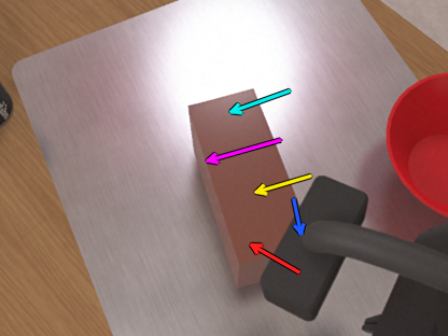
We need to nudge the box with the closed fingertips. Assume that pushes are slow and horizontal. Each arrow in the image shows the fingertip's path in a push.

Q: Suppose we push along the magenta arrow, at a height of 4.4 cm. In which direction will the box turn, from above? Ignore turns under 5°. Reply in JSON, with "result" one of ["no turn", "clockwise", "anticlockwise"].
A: {"result": "anticlockwise"}
